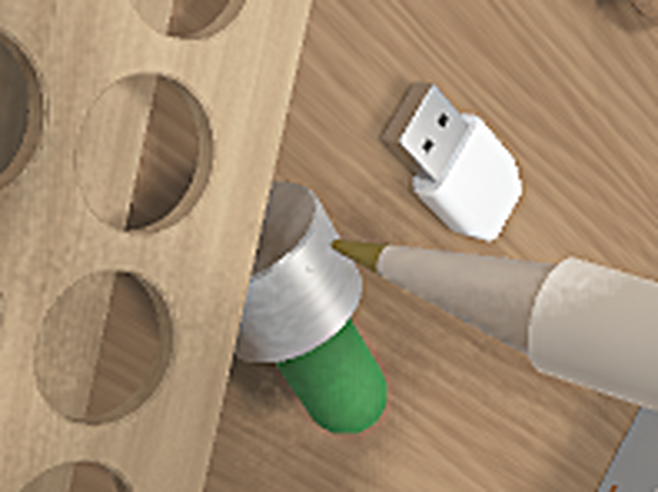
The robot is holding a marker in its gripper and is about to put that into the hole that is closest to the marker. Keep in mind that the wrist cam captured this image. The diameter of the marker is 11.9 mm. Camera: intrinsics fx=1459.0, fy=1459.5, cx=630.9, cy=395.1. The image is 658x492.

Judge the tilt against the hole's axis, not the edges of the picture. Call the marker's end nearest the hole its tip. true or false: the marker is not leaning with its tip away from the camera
true

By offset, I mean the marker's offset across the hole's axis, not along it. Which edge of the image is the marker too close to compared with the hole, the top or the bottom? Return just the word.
bottom

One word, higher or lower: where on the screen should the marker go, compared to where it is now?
higher

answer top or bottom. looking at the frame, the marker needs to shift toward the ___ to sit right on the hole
top

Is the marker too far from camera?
Yes

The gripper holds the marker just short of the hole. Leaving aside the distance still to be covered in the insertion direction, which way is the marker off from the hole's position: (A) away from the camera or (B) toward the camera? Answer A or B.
A
